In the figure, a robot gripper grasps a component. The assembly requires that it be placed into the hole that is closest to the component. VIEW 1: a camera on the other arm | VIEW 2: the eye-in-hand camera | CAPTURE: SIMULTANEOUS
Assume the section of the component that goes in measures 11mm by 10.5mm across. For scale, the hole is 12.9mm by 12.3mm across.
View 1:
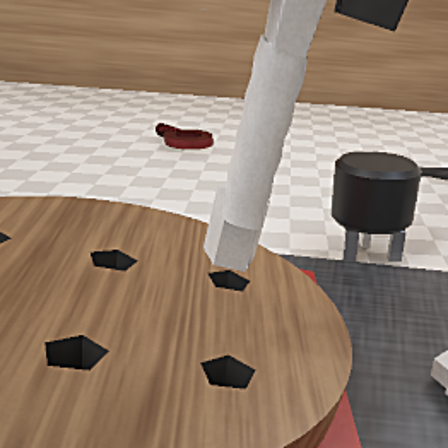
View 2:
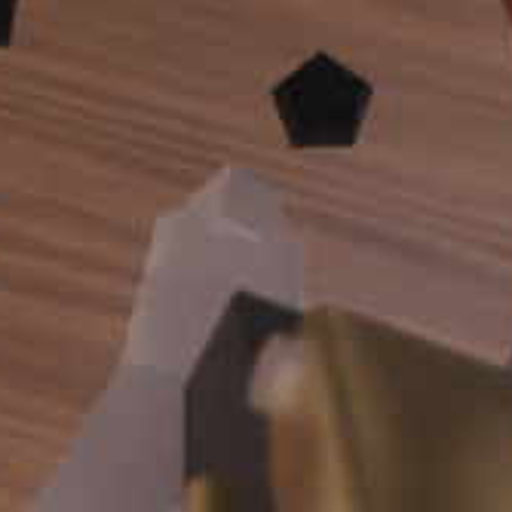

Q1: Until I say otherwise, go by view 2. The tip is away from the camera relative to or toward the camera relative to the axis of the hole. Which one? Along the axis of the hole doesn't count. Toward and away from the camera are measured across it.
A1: away

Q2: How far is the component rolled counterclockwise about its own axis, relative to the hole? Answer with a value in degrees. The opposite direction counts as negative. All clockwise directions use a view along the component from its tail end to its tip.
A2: 2

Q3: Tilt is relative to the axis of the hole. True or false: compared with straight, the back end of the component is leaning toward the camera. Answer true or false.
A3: true

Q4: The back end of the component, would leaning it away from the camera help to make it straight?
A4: Yes
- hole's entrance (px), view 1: x=228, y=372
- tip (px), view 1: x=228, y=258
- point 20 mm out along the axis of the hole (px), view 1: x=244, y=297
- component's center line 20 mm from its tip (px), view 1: x=252, y=168
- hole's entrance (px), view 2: x=321, y=105
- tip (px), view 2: x=236, y=210
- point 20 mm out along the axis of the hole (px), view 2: x=314, y=179
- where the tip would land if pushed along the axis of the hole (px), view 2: x=252, y=118
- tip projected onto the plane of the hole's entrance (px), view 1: x=211, y=349
